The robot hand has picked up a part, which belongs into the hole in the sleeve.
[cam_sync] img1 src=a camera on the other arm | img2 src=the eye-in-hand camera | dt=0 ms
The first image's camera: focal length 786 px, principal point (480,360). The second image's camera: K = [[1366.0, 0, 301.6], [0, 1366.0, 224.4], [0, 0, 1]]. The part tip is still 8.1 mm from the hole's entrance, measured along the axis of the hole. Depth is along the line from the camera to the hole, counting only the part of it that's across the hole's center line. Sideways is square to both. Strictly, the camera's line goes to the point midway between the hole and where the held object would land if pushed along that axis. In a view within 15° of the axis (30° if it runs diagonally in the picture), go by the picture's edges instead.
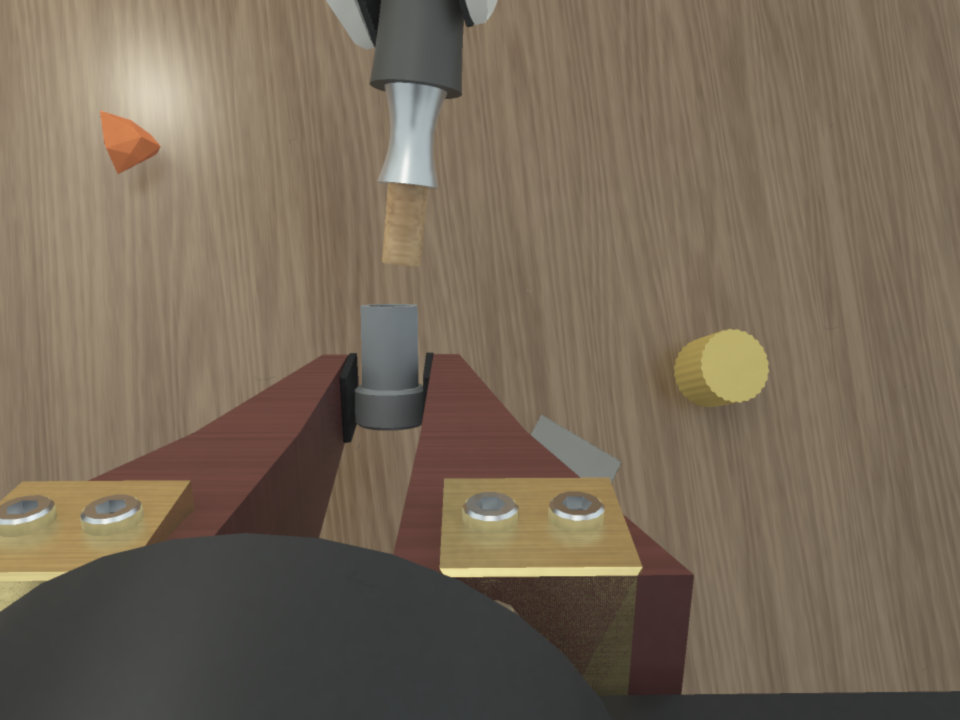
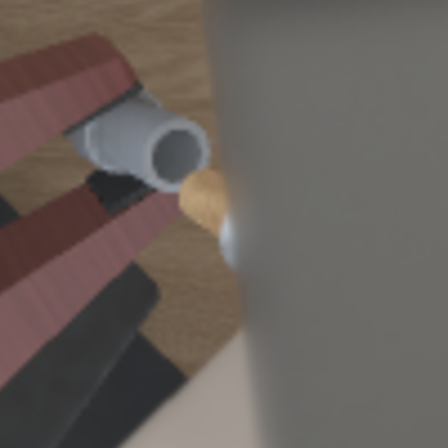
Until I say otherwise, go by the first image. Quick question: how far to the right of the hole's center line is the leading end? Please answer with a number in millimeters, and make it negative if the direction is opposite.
2.5
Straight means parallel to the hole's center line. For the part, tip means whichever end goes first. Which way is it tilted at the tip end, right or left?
left
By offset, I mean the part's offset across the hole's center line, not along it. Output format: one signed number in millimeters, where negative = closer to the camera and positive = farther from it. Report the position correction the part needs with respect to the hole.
2.3
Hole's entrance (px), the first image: (389,305)
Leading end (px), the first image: (401,264)
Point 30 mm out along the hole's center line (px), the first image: (386,151)
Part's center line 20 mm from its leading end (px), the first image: (410,160)
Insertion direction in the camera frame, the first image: [0.00, 0.99, 0.13]
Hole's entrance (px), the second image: (176,156)
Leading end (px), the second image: (200,192)
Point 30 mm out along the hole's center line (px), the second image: (285,211)
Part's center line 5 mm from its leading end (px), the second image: (218,204)
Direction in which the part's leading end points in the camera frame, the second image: [-0.57, -0.37, 0.74]
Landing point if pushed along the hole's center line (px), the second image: (173,178)
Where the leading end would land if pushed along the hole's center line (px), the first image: (401,306)
